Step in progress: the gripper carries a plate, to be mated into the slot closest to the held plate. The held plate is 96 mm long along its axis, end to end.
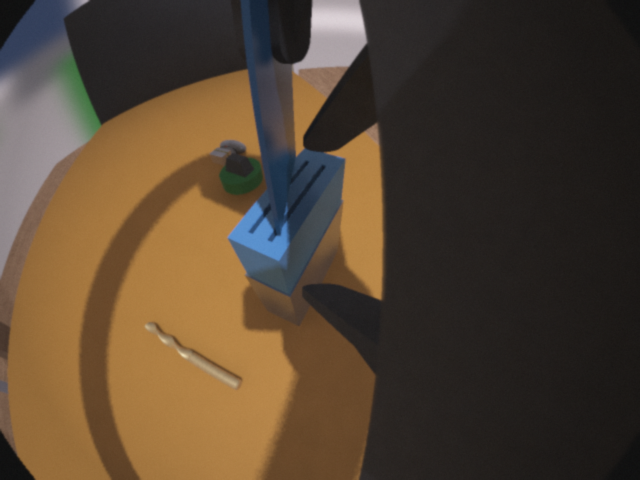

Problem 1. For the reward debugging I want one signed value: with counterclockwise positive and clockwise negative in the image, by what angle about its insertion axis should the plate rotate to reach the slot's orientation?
-22.1°

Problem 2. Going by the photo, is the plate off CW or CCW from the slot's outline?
It's off 22.1° CCW.

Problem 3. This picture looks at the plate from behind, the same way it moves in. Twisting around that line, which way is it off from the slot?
Counterclockwise.

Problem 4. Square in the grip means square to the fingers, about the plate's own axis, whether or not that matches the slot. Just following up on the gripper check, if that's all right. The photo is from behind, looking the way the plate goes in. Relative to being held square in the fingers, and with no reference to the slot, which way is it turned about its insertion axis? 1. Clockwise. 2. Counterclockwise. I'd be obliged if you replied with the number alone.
2

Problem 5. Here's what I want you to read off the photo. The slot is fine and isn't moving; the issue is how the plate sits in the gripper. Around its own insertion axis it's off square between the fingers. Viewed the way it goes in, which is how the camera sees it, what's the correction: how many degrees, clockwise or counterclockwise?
24.9 degrees clockwise

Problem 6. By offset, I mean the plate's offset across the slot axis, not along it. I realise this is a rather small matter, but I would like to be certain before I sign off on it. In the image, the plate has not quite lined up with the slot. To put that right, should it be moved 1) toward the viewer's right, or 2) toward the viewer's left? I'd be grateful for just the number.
2

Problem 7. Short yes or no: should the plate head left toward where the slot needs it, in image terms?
Yes

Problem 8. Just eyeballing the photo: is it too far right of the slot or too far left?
It's too far right.
